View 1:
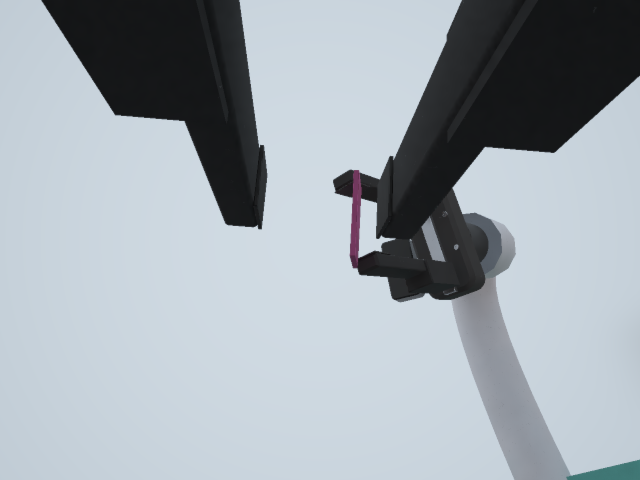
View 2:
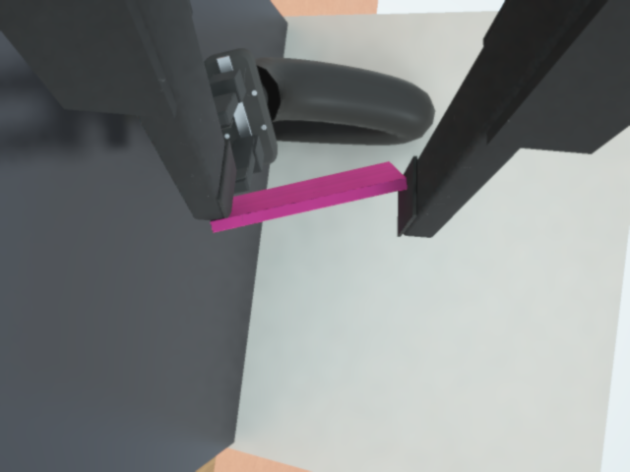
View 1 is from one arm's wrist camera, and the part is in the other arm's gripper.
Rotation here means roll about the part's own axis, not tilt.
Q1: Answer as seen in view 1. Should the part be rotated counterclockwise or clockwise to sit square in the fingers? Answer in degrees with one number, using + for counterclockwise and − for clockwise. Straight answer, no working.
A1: 18
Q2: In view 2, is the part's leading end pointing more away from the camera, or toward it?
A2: Away
